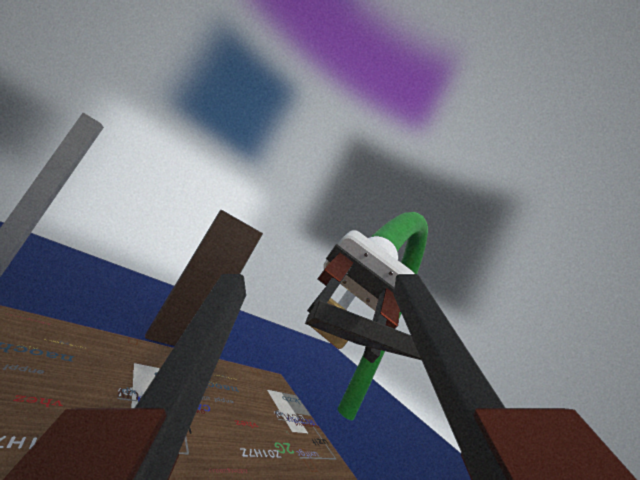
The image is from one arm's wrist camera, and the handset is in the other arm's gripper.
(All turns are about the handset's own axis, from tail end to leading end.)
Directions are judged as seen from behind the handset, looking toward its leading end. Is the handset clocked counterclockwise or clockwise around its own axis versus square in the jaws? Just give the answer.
Clockwise
